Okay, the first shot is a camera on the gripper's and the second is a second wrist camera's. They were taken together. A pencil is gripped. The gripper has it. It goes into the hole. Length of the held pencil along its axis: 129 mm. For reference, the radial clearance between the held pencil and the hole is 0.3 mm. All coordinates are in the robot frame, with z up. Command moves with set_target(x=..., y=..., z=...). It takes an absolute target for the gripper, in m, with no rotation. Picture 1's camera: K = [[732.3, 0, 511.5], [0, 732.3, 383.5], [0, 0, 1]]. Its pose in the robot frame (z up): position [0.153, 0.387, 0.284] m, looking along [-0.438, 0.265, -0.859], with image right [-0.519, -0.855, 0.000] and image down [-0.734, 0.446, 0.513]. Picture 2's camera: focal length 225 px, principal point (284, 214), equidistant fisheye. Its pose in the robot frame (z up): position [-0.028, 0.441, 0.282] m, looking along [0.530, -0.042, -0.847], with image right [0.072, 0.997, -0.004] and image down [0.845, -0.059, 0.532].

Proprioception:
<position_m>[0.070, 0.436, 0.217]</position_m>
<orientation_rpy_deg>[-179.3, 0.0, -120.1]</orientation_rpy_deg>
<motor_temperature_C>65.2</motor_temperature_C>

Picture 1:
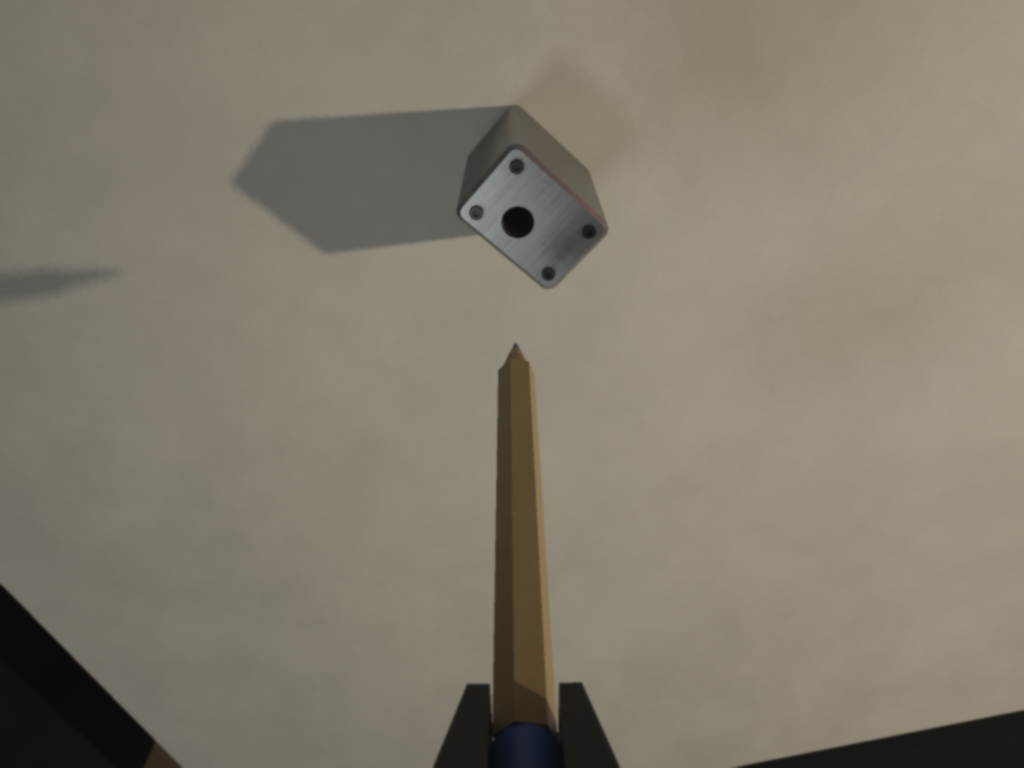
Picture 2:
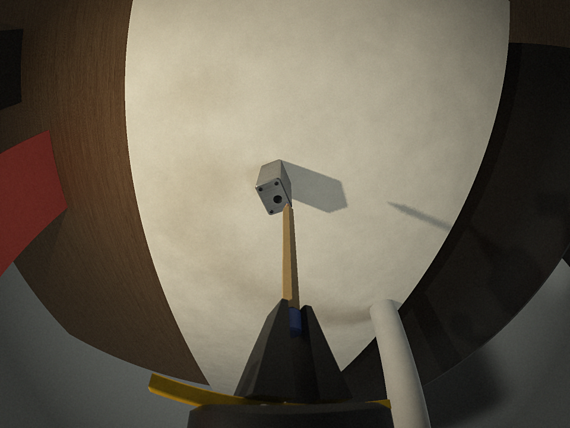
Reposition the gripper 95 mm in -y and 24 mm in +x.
set_target(x=0.094, y=0.341, z=0.217)
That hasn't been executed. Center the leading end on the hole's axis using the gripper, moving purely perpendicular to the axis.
set_target(x=0.088, y=0.424, z=0.217)
